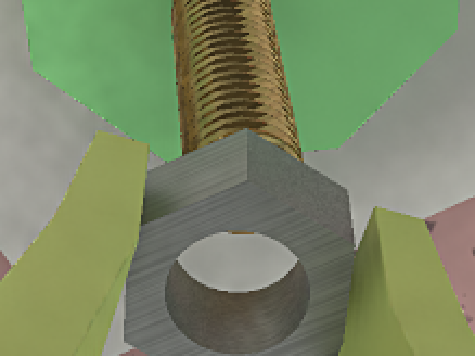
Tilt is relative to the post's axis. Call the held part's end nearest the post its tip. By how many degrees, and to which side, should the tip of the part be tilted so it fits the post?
4° to the left
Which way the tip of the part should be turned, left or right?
It should be turned to the left.
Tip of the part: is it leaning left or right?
Right.
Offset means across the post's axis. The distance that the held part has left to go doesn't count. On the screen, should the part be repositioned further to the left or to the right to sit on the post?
It should be repositioned further to the right.
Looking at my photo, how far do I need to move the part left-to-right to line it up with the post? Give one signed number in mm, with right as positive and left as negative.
+1.4 mm
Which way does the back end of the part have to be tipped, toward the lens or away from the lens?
Away from the lens
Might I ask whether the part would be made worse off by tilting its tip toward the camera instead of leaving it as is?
No
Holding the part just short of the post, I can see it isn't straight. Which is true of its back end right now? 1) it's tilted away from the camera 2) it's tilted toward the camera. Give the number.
2
